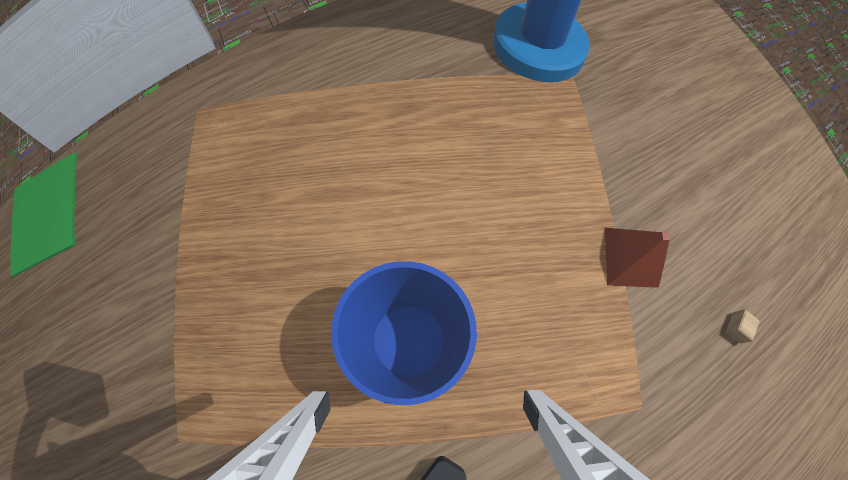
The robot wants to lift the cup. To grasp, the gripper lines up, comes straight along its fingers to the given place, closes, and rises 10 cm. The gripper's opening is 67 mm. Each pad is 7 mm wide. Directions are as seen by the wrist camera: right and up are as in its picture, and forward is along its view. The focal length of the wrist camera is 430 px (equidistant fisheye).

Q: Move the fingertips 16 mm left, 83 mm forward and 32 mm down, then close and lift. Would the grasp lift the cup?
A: No

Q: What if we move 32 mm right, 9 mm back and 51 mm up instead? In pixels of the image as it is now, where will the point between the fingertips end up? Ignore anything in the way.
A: (531, 255)

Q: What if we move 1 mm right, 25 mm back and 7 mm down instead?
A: (428, 454)

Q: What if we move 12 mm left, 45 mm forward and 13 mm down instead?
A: (399, 393)
